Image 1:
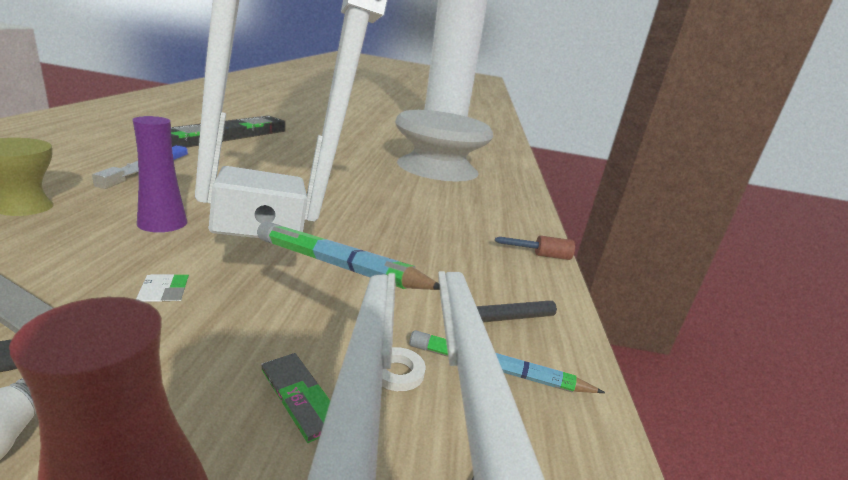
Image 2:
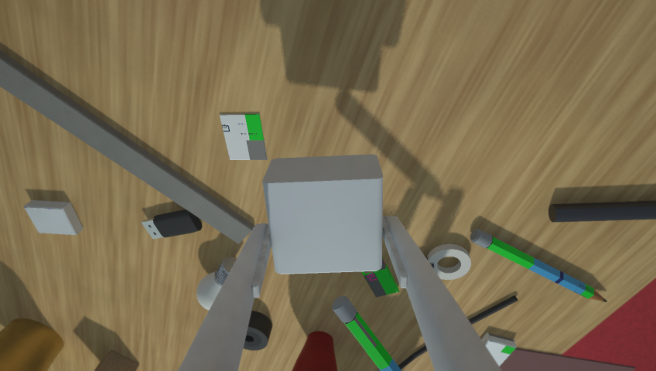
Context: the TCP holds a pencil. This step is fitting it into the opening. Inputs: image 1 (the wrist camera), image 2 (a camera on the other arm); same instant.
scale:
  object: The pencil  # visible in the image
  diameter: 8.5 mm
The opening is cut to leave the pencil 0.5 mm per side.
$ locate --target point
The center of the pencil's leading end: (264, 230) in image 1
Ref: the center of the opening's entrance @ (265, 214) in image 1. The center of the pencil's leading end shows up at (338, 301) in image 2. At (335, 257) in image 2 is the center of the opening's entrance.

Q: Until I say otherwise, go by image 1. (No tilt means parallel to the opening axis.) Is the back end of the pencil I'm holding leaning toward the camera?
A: Yes.
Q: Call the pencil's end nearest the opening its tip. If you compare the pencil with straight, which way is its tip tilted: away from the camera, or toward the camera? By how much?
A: Away from the camera, 9 degrees
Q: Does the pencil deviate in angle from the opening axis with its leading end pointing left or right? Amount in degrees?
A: 32° left
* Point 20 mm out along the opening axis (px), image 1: (264, 227)
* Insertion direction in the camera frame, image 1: [-0.29, -0.34, 0.89]
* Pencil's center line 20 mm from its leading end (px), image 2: (362, 332)
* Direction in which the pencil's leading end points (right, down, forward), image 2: [-0.56, -0.80, -0.20]
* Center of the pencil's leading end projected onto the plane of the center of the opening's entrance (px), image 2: (335, 257)
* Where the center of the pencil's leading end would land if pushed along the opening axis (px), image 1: (265, 214)
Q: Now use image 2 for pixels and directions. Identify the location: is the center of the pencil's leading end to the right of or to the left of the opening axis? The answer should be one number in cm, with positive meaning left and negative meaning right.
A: -0.03
